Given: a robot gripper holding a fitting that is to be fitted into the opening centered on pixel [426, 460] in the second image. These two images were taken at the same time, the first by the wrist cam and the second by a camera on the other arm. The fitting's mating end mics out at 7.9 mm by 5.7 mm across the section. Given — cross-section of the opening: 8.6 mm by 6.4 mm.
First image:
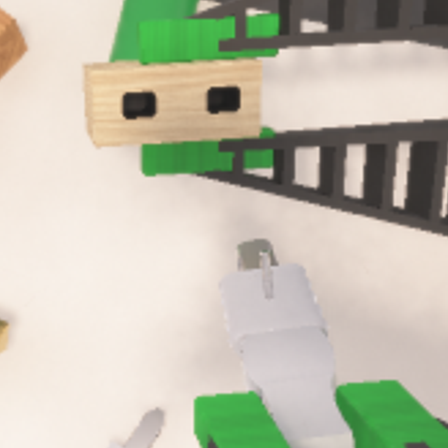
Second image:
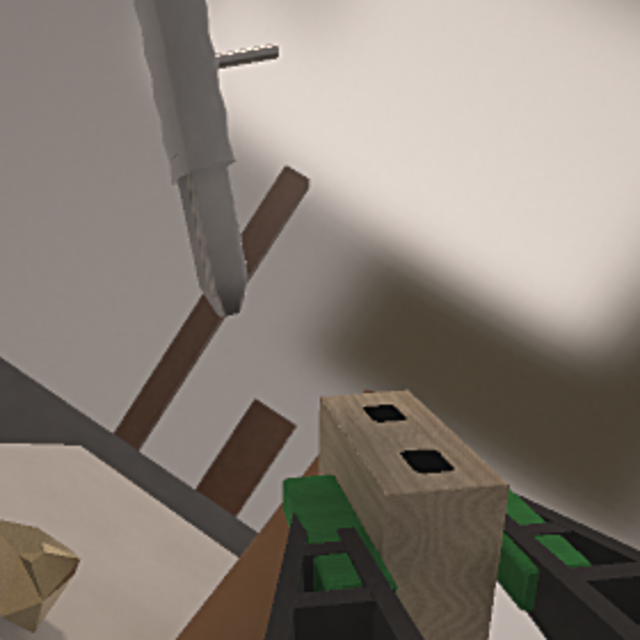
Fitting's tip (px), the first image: [251, 245]
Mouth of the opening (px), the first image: [223, 99]
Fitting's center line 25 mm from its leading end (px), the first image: [266, 294]
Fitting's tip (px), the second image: [229, 314]
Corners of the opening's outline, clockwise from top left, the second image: [397, 451], [435, 448], [457, 471], [416, 474]
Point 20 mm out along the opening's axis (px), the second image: [436, 337]
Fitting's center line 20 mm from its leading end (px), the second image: [199, 163]
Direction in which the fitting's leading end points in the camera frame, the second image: [0.21, 0.94, 0.27]
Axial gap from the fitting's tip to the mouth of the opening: 25.8 mm
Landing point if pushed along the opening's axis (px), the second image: [236, 479]
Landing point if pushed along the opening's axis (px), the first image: [225, 218]
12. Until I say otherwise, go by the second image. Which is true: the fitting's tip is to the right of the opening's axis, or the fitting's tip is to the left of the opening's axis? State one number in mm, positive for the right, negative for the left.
-29.0
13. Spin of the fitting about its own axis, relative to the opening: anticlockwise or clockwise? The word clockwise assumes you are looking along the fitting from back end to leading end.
Anticlockwise
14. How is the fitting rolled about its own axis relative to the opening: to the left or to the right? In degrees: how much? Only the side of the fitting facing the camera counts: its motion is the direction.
9° right
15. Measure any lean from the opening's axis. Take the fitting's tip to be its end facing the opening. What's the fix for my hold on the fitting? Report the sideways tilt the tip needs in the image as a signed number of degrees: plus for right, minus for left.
-10°
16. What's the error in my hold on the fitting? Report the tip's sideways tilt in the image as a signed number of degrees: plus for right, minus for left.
10°
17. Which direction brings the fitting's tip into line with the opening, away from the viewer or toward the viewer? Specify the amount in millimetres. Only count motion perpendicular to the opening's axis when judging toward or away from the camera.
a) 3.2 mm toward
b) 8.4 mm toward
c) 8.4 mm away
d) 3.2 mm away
c
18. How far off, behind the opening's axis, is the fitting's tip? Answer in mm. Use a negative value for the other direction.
-8.4
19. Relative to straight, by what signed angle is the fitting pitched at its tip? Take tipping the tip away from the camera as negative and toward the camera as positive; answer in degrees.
+6°
